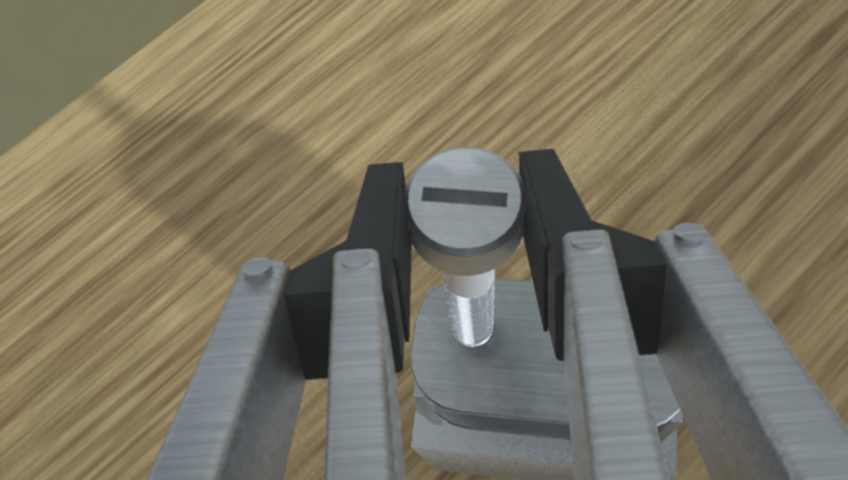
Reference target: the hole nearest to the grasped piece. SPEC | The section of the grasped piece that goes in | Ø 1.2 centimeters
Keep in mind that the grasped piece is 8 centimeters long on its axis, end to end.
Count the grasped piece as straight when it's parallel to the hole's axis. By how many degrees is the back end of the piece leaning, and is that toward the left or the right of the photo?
3°, toward the right.
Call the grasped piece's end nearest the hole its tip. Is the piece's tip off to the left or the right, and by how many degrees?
The left, 3°
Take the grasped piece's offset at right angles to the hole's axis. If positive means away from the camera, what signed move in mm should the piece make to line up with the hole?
+0.7 mm
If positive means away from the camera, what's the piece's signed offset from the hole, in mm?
-0.7 mm
